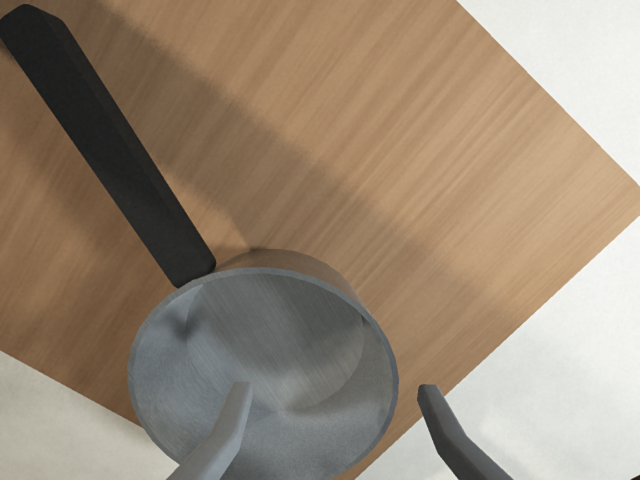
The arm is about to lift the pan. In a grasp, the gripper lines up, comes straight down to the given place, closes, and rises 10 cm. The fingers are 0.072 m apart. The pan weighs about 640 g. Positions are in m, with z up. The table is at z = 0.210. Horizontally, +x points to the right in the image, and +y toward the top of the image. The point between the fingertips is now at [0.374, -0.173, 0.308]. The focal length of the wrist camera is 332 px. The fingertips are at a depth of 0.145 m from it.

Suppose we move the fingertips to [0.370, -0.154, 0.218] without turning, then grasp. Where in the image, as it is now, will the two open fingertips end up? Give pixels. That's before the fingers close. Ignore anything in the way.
[268, 271] and [375, 273]

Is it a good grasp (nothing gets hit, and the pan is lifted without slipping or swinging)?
No.

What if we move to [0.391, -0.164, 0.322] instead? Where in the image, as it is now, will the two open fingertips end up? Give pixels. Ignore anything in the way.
[286, 398] and [472, 401]

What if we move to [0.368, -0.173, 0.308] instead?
[237, 391] and [403, 393]

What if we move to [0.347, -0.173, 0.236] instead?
[230, 309] and [342, 311]

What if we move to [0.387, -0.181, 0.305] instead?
[283, 400] and [443, 402]
